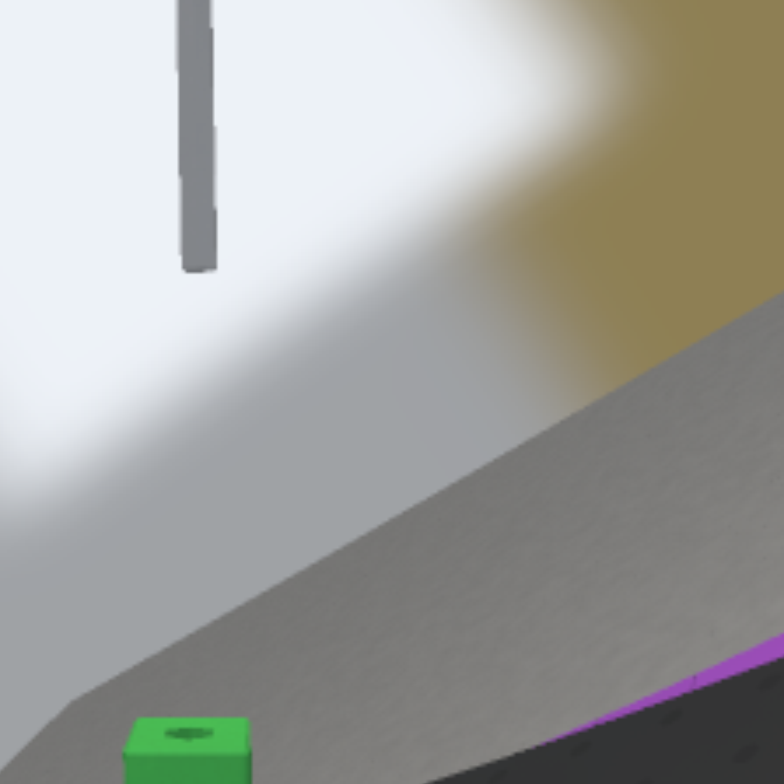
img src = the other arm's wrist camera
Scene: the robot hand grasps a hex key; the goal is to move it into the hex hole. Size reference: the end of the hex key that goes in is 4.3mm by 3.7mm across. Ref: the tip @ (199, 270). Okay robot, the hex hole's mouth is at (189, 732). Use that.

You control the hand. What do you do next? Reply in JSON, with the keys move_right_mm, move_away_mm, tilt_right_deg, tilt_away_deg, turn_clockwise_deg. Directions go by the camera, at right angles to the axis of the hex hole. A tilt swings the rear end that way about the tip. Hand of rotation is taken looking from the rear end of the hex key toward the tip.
{"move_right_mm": -1.2, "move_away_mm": -22.8, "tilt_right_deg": 2, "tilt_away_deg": 0, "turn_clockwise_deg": -1}
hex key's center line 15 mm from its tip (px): (196, 132)
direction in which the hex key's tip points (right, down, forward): [0.03, 0.99, 0.10]
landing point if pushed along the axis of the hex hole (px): (200, 676)
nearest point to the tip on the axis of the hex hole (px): (187, 245)
